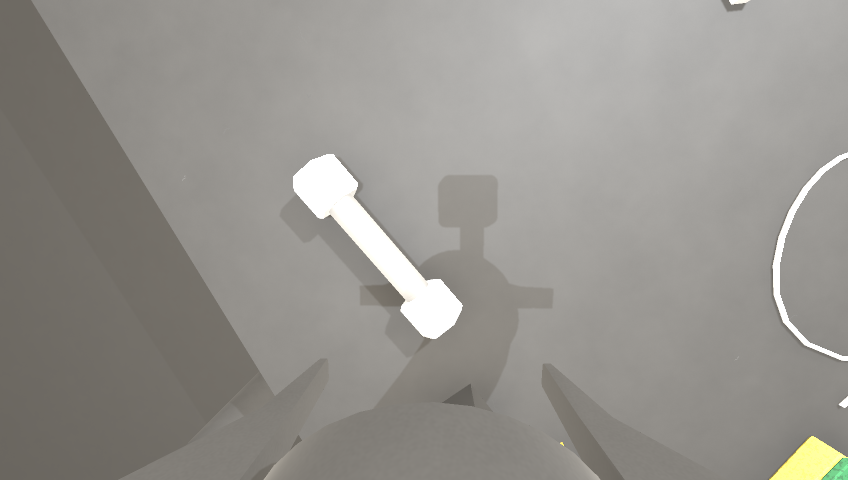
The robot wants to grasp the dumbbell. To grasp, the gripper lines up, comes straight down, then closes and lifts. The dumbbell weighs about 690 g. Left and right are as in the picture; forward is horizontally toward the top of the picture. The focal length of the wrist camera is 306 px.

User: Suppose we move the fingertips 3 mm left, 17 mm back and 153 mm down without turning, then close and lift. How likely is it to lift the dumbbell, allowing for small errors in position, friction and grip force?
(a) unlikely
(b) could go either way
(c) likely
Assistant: b

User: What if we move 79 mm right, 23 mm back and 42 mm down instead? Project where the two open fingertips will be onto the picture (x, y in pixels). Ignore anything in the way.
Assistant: (507, 366) and (667, 370)

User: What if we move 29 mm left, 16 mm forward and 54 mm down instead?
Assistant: (308, 285) and (455, 287)

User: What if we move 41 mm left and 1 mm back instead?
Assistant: (223, 369) and (431, 374)

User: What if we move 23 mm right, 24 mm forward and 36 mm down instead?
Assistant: (397, 282) and (567, 284)

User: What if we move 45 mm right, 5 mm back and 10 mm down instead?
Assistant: (444, 369) and (645, 373)

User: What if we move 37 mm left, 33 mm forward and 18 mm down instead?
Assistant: (255, 271) and (443, 273)

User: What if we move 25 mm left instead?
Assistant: (264, 367) and (474, 372)

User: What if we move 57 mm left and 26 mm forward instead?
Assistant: (176, 302) and (389, 305)
